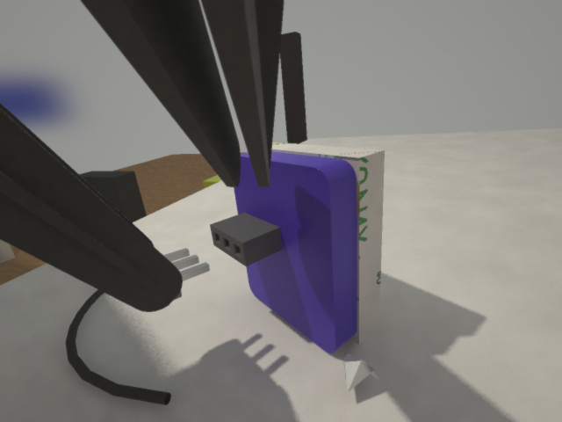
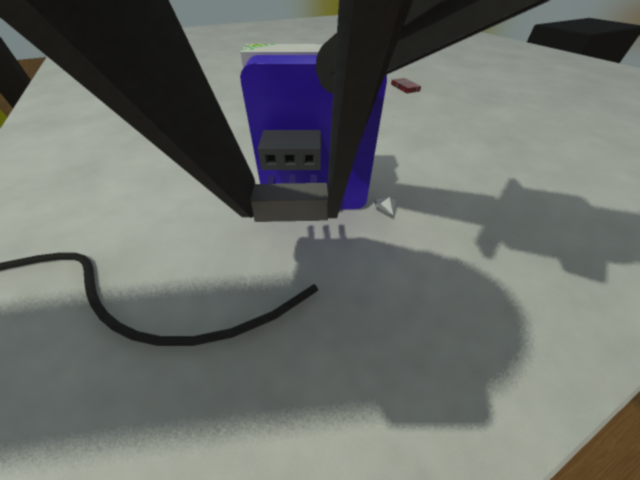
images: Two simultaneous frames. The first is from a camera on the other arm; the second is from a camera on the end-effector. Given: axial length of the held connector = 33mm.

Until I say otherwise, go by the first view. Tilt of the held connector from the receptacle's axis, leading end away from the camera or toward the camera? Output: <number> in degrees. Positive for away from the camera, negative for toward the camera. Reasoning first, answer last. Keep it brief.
Leading end at [197, 258]
10 mm back along its center line: [179, 264]
If it were straight, that would be at [179, 266]
The difference has a component of 0.3 px toward the camera
At about 0.47 px/mm, that's 0.3 / 0.47 = 0.6 mm
Its back end leans asin(0.6 / 10) = 3° that way, so its leading end points away from the camera
Final answer: +3
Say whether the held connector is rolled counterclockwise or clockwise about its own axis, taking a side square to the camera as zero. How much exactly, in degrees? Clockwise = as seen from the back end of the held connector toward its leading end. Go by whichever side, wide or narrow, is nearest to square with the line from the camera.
27° clockwise
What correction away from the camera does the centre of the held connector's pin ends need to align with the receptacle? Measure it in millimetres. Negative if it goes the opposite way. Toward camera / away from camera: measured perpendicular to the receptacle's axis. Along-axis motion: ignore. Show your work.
The first view: leading end at [197, 258], receptacle at [226, 244]
The second view: leading end at [292, 177], receptacle at [290, 159]
Let g be the gap along the axis, d the offset away from the first view's camera, and s the offset downward in the first view
s ≈ 1.2 mm
In the first view it looks 17.1 mm out along the axis: 0.93 g + 0.38 d = 17.1
In the second view it looks 2.9 mm across the axis (right is positive): -0.78 d + 0.63 s = 2.9
Solving: g = 19.5 mm, d = -2.7 mm
Final answer: +2.7
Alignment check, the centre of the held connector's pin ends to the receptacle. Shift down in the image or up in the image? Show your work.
Leading end at [197, 258], receptacle at [226, 244]
Gap along the axis ≈ 19.7 mm
Pushed straight in, it lands at [229, 245]
Its miss has a component of 2.1 px down in the image
Scale that way ≈ 1.72 px/mm
Offset = 2.1 / 1.72 = 1.2 mm
Final answer: up
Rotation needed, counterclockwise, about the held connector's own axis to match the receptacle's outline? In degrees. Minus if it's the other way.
0
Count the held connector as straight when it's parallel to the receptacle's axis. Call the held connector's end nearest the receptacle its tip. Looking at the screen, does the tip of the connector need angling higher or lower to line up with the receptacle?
Higher
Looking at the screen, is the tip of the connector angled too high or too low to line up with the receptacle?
Too low
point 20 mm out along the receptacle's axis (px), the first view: [194, 257]
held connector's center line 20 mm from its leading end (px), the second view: [291, 196]
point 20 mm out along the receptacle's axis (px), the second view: [287, 178]
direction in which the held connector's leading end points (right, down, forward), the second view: [-0.04, -0.68, 0.73]
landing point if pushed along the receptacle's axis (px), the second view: [294, 159]
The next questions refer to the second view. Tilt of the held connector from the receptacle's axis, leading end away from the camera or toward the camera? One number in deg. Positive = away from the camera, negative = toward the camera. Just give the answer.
+5
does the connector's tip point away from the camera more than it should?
yes
